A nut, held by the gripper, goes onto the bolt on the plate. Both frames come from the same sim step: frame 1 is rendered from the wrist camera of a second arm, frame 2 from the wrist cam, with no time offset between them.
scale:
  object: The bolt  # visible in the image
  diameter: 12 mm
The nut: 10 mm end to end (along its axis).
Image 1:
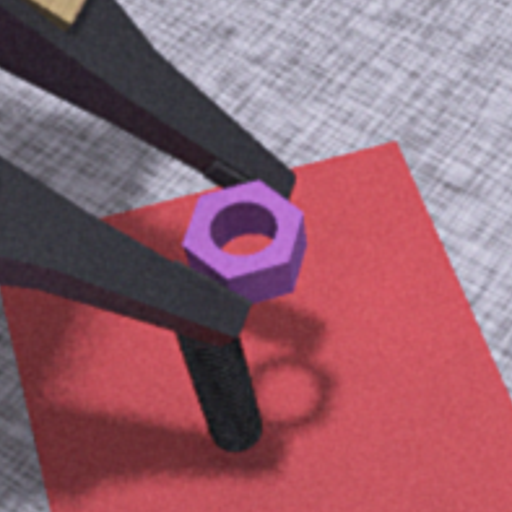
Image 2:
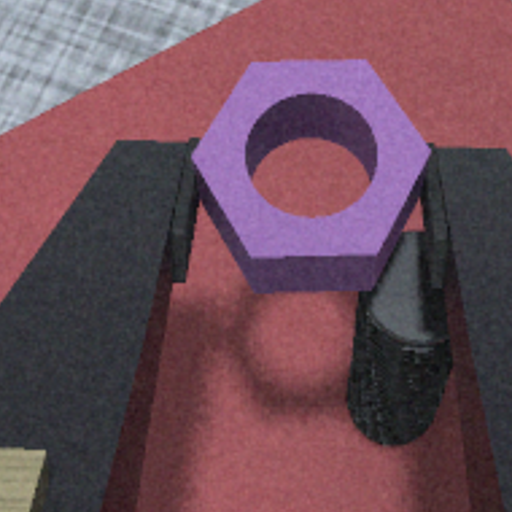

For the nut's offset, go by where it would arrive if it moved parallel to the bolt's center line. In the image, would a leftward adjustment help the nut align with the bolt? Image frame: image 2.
No
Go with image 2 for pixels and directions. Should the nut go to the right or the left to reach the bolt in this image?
The right
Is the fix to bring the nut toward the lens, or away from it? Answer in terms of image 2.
Toward the lens, 5.2 mm.
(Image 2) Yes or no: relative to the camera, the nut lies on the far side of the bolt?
Yes
